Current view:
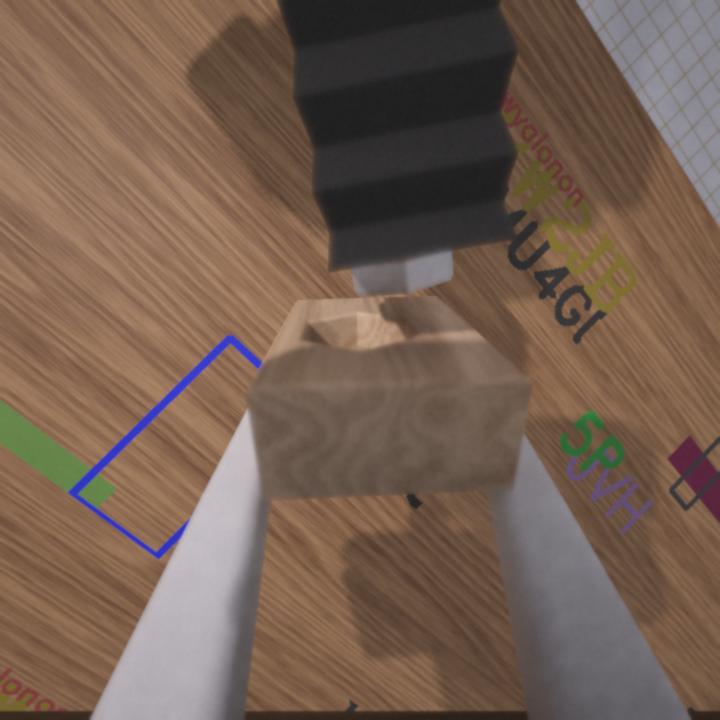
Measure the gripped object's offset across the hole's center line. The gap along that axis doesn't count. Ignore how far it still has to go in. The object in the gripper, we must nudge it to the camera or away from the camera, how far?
To the camera, 2 mm.

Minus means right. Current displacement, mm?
-7 mm

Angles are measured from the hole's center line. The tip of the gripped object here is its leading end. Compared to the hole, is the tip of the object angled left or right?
Right.
